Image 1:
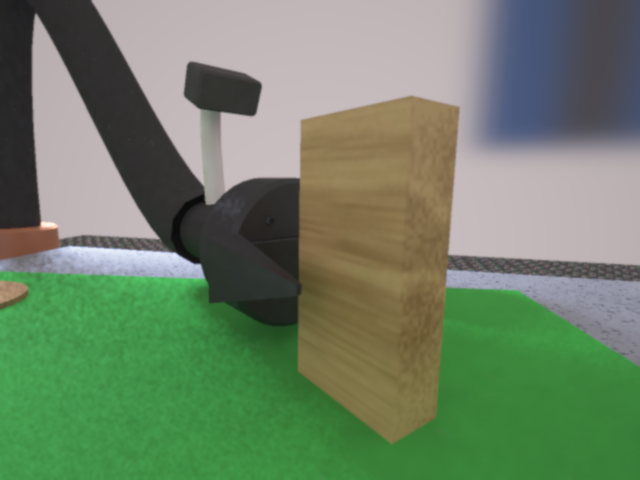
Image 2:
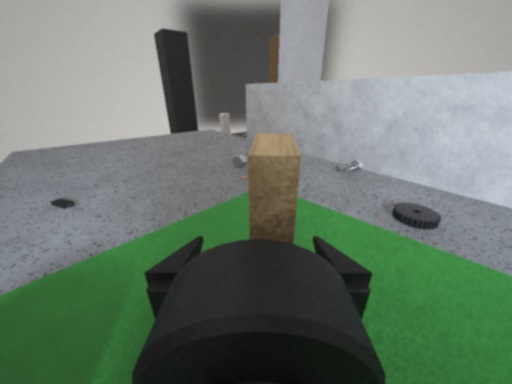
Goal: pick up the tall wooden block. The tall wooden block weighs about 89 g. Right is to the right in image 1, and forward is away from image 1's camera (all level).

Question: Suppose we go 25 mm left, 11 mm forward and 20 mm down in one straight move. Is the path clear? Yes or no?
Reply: No
